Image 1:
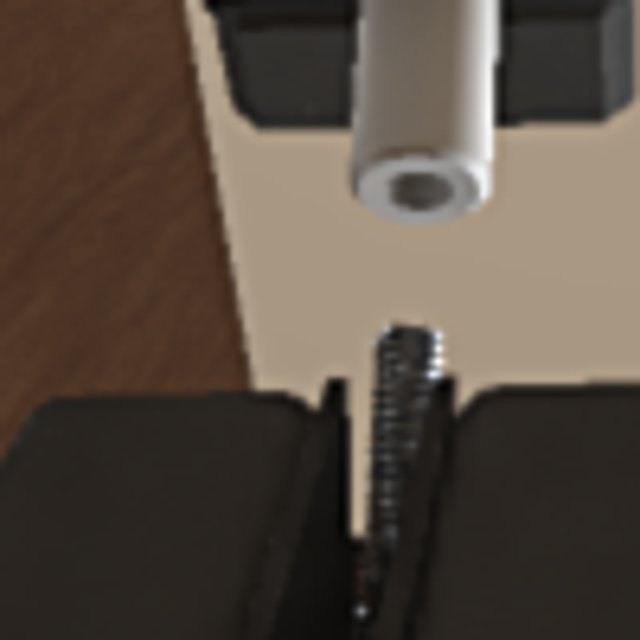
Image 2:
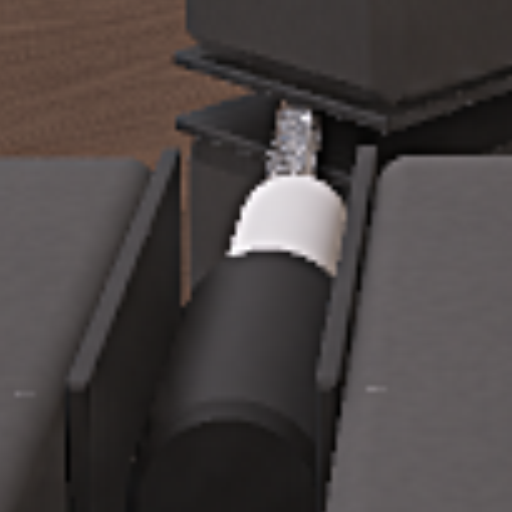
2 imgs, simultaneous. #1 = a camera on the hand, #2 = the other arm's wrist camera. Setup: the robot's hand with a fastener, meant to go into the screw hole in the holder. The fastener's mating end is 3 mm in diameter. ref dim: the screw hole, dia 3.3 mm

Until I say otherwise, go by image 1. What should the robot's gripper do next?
Shift the fastener 1.1 mm nearer to the camera. Then push it straight in.
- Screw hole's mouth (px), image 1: (419, 191)
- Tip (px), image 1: (408, 336)
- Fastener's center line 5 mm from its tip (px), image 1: (403, 444)
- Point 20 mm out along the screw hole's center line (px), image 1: (397, 624)
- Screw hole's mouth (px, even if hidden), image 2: (294, 226)
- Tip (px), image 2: (286, 190)
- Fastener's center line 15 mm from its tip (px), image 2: (301, 111)
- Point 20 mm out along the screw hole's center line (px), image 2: (321, 114)
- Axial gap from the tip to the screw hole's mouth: 6.6 mm
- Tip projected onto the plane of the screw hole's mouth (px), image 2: (276, 230)
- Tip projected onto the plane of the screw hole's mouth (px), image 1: (415, 204)
